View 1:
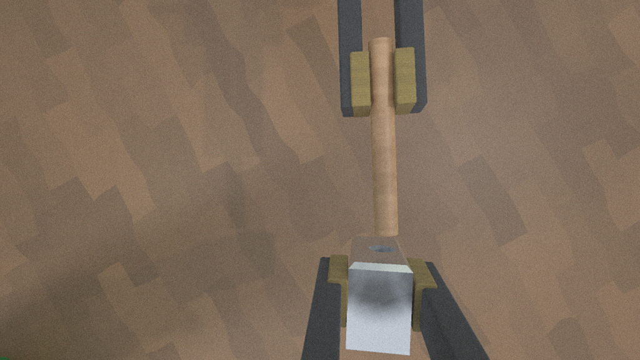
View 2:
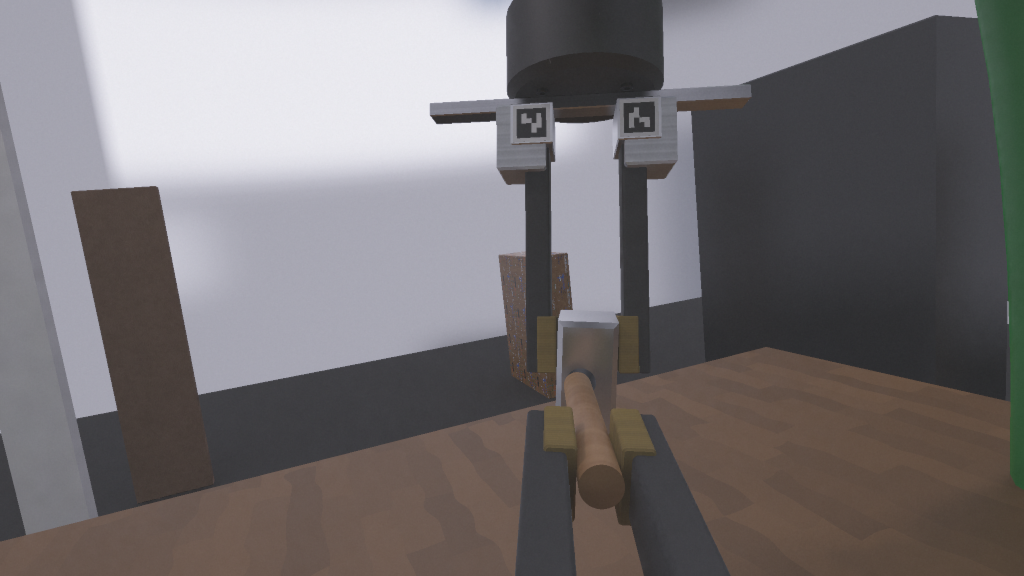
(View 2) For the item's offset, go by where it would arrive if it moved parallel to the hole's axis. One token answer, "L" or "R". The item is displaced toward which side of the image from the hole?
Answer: L
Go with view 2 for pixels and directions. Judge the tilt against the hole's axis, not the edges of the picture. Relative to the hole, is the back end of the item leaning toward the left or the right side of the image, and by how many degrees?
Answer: Toward the right side, 4 degrees
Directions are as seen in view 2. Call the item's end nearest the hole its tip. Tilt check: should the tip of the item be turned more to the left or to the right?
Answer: right
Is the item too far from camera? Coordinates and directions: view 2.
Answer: No
